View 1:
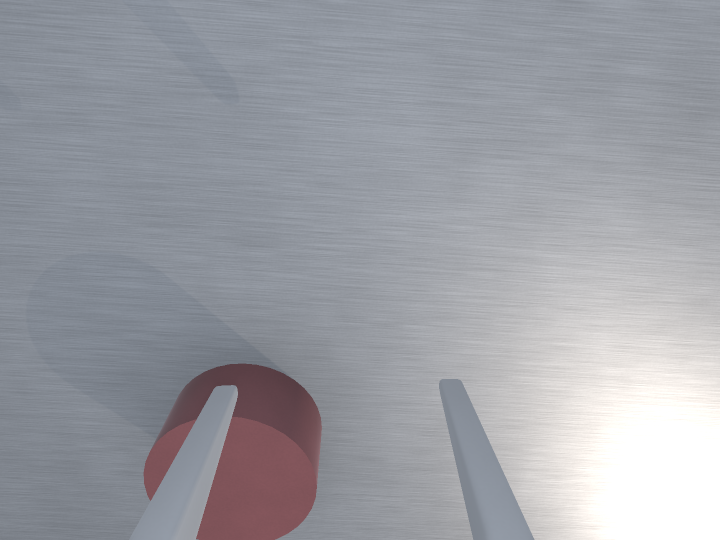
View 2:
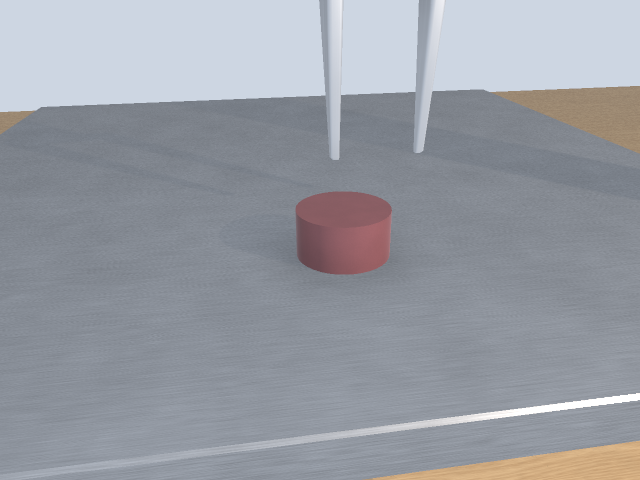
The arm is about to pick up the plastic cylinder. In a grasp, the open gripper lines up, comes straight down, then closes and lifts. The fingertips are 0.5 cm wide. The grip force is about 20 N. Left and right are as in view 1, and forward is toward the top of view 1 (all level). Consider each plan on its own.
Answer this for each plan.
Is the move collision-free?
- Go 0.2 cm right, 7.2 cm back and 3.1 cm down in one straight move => No
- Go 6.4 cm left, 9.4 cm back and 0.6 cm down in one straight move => Yes
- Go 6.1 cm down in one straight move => No
